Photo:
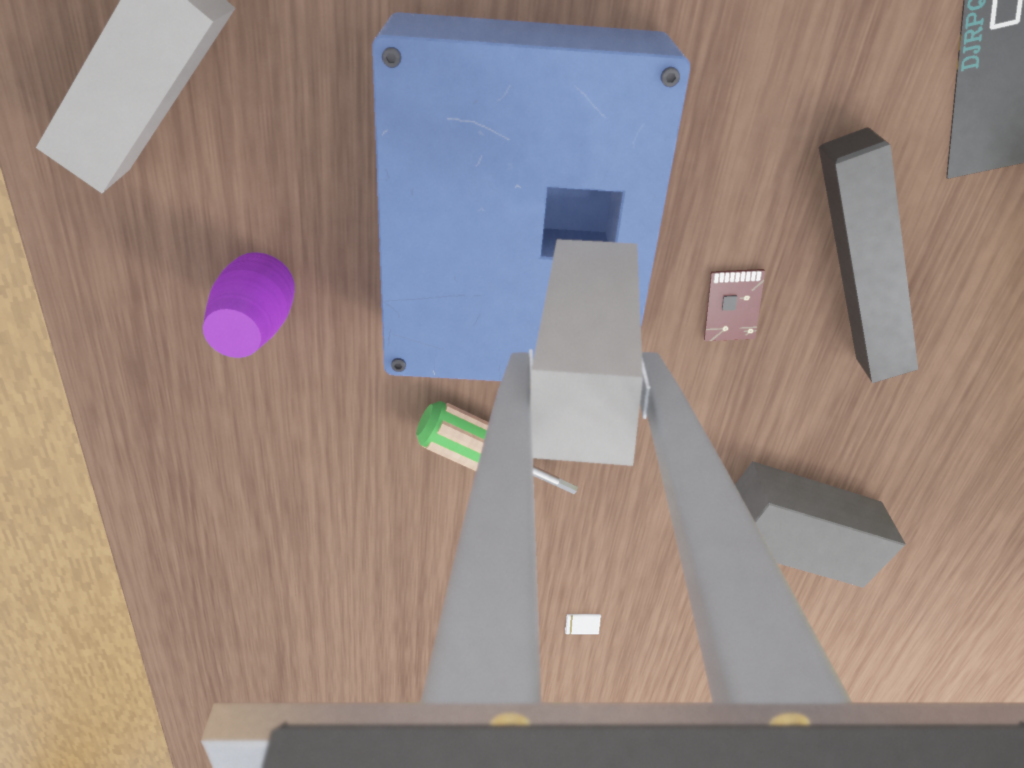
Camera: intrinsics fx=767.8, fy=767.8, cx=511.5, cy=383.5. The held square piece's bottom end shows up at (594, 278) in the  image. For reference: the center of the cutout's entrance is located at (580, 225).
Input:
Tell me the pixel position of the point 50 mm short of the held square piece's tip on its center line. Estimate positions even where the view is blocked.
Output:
(587, 367)
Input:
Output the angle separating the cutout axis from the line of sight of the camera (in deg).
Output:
24.1 deg
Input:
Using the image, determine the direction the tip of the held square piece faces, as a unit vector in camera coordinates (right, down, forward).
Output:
[0.12, -0.53, 0.84]
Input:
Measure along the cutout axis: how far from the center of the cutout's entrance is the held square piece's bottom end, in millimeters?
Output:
33 mm
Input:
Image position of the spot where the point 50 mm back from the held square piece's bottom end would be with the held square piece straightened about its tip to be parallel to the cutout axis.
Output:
(613, 377)
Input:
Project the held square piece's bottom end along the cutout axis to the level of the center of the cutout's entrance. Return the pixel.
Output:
(585, 230)
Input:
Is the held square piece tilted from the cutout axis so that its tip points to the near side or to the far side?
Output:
Far side
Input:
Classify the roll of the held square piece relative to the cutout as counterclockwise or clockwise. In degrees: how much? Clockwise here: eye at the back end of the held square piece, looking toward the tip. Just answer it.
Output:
Counterclockwise, 3.8 deg
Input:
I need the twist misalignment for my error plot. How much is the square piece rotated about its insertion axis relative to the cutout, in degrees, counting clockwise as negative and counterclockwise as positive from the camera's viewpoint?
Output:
3.8°
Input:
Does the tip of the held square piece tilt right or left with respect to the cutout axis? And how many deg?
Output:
Right, 6.2 deg
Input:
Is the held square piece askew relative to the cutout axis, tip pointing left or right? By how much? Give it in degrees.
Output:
Right, 6.2 deg
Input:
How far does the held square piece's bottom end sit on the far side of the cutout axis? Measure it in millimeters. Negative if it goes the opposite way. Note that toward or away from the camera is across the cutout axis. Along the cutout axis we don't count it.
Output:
2
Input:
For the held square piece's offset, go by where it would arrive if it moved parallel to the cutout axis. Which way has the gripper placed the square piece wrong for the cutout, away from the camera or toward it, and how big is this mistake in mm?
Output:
Away from the camera, 2 mm.
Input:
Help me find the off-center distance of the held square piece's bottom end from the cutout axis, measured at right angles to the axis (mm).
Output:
2 mm
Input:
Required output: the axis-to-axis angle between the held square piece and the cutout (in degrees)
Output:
7.6 deg
